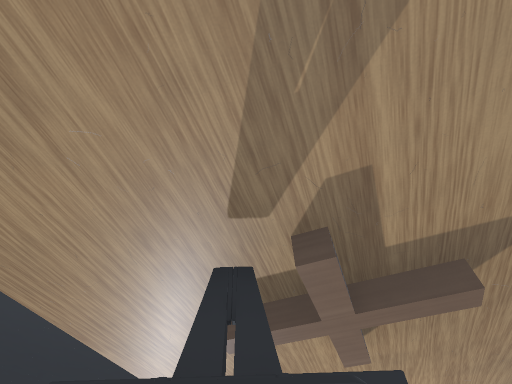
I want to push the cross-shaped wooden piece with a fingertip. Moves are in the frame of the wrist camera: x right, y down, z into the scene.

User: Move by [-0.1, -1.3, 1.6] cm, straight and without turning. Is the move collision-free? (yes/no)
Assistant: no

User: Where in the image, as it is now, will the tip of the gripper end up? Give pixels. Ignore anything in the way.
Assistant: [235, 234]
